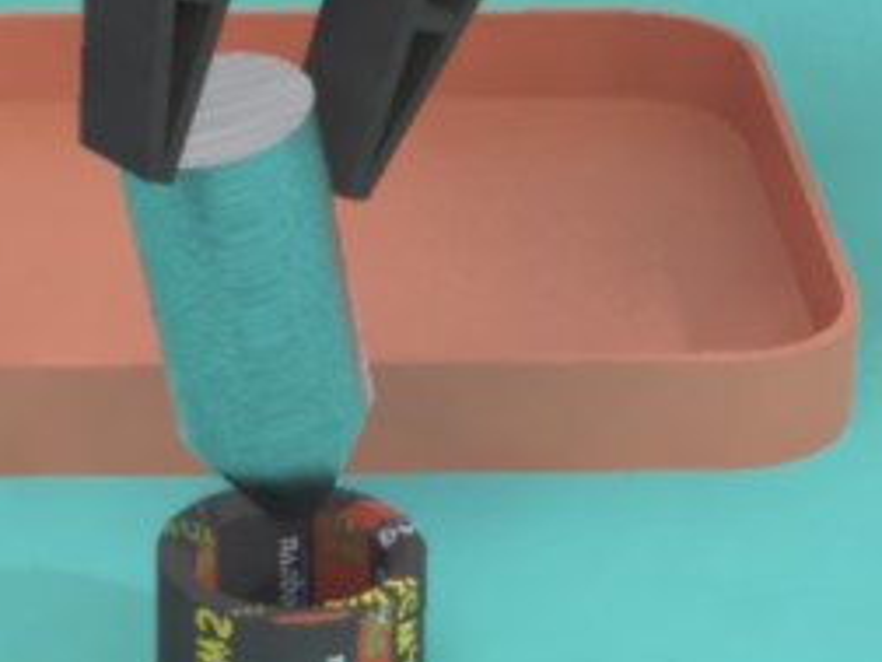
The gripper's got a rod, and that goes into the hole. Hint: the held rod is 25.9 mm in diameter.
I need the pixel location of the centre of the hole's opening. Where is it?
(291, 547)
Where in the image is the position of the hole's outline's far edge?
(292, 497)
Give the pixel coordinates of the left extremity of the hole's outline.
(192, 545)
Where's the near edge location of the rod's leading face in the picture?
(295, 521)
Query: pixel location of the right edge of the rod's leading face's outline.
(328, 495)
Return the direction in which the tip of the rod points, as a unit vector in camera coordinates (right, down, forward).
[0.18, 0.83, 0.52]
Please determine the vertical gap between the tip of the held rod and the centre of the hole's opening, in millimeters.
6.7
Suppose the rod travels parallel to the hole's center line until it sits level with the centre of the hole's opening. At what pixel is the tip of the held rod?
(293, 544)
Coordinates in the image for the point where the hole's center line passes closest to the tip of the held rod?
(292, 503)
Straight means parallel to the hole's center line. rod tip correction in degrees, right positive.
-10
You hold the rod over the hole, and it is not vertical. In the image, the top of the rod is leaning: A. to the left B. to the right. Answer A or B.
A
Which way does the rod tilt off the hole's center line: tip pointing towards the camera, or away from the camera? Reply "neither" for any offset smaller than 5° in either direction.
Away
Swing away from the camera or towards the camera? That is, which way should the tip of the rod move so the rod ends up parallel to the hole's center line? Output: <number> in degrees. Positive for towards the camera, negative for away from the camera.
8
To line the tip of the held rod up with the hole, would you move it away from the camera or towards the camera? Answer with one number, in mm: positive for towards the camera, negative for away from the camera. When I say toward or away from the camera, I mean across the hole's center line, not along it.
0.9
